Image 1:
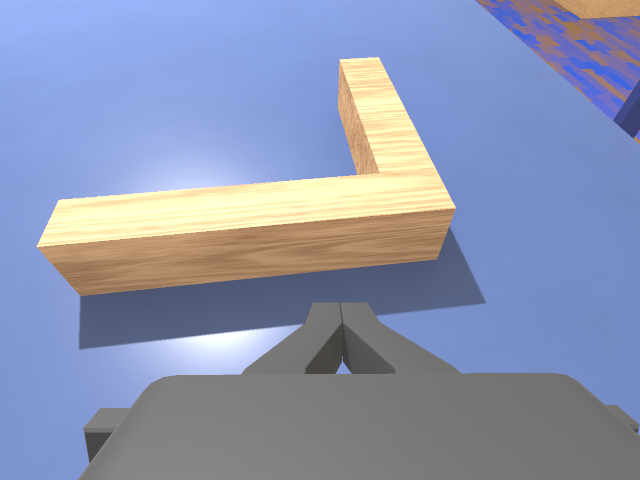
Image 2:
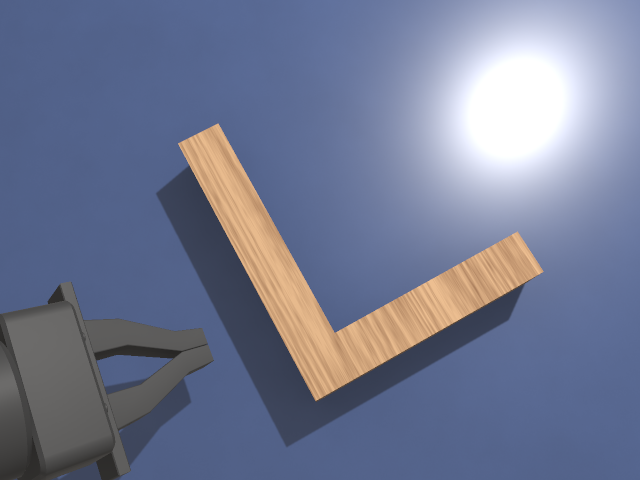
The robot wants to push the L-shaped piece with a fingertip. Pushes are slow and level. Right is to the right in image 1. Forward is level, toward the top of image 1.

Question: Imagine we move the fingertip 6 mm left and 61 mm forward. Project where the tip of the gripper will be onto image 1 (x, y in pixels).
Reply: (320, 199)

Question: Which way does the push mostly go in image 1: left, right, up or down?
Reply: up

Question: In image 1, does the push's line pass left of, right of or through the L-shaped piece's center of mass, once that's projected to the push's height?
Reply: Through it

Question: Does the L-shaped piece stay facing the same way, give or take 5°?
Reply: Yes.

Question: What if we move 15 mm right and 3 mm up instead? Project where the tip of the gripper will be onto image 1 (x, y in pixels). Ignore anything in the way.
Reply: (384, 315)

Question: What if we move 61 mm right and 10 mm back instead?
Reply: (526, 347)

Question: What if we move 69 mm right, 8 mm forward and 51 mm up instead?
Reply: (616, 193)

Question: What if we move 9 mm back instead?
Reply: (340, 344)

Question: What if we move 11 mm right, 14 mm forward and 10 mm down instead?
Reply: (365, 300)

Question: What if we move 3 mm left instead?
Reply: (331, 320)

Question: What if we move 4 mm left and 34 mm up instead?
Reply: (331, 259)
